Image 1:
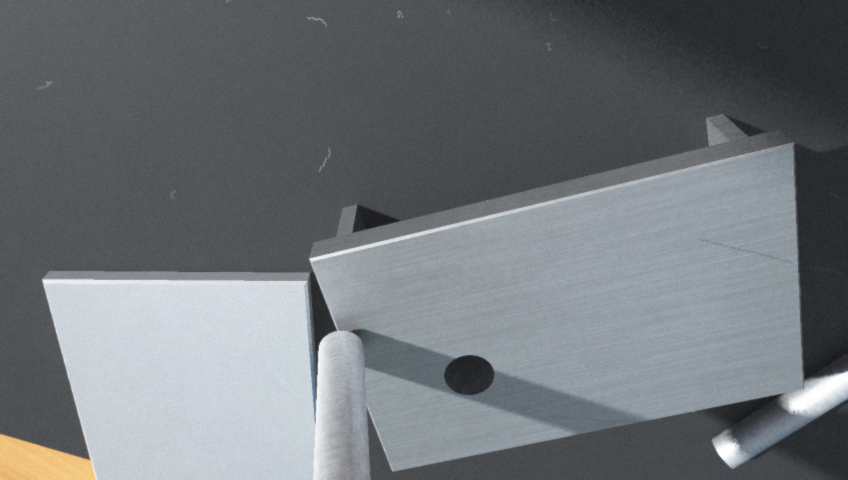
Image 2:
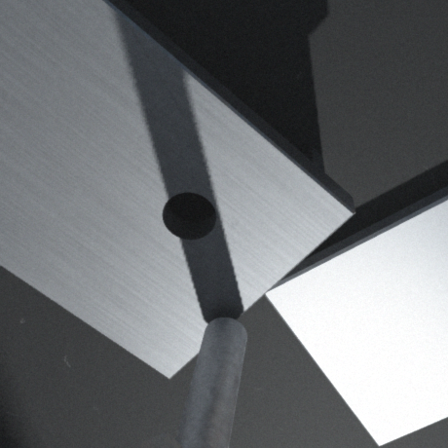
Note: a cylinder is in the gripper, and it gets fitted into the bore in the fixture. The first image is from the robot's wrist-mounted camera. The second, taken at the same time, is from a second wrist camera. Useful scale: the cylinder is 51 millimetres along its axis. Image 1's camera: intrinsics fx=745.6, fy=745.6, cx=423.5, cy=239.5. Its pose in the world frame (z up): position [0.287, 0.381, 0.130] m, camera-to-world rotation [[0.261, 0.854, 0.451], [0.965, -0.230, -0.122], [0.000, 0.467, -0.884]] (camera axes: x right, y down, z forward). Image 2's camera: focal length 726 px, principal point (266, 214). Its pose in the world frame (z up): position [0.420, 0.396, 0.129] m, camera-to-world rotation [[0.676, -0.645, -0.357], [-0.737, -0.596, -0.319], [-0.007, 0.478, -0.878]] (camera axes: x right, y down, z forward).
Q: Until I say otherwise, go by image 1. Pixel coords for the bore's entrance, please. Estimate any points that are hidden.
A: (469, 375)
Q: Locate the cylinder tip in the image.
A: (341, 349)
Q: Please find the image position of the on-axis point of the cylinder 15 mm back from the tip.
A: (341, 407)
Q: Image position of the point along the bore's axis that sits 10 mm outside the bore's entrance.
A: (472, 413)
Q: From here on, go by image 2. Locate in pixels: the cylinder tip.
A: (225, 335)
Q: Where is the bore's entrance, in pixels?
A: (189, 216)
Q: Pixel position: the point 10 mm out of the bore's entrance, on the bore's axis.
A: (182, 248)
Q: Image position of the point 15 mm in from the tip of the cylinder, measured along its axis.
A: (214, 389)
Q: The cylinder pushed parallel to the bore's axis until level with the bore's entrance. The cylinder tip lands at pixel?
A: (226, 327)
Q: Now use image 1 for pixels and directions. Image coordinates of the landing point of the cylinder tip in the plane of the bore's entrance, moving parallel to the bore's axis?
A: (342, 341)
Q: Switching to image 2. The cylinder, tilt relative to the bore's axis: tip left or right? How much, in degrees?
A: 4° right
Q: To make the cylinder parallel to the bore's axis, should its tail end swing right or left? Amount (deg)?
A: 4° right
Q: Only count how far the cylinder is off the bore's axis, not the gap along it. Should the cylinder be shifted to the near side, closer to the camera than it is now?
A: Yes
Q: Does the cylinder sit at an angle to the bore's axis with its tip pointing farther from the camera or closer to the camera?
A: farther
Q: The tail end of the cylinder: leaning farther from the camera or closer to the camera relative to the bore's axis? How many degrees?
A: 4° closer
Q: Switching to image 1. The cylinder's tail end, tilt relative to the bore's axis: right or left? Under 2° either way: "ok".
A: right
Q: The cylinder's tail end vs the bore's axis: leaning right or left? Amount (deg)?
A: 6° right
